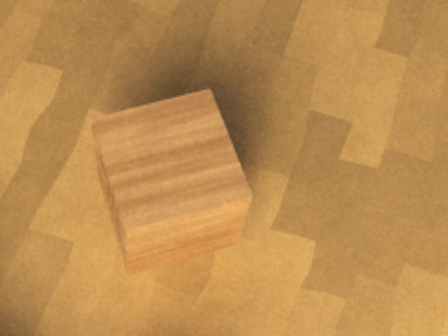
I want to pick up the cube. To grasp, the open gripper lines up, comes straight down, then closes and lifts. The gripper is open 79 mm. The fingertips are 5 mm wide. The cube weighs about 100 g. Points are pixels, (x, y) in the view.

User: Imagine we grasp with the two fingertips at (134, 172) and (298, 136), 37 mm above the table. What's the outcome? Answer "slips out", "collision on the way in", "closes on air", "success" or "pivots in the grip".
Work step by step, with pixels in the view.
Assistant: Way in: a finger hits the cube at (131, 148).
Answer: collision on the way in
